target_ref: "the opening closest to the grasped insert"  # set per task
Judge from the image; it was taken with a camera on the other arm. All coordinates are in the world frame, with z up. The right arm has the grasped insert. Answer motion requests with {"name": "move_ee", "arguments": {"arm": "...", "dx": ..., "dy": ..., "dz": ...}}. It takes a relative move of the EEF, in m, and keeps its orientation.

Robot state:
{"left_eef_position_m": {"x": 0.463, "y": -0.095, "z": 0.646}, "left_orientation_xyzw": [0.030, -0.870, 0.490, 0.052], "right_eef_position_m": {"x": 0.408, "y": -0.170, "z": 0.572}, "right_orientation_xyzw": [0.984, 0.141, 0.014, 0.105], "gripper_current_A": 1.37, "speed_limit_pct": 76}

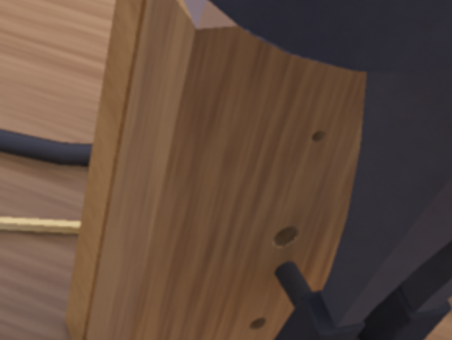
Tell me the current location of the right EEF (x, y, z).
{"x": 0.408, "y": -0.170, "z": 0.572}
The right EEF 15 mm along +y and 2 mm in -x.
{"name": "move_ee", "arguments": {"arm": "right", "dx": -0.002, "dy": 0.015, "dz": 0.000}}
